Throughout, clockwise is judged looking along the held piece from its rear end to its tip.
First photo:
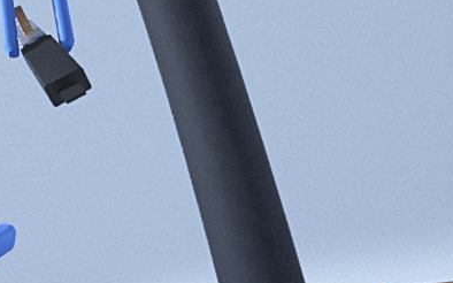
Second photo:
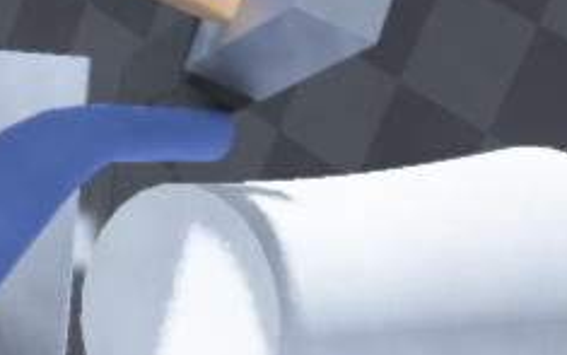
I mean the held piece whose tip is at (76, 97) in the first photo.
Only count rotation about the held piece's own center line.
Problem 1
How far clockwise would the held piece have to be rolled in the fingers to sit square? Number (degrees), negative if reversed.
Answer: -22

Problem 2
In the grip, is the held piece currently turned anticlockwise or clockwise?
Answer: clockwise
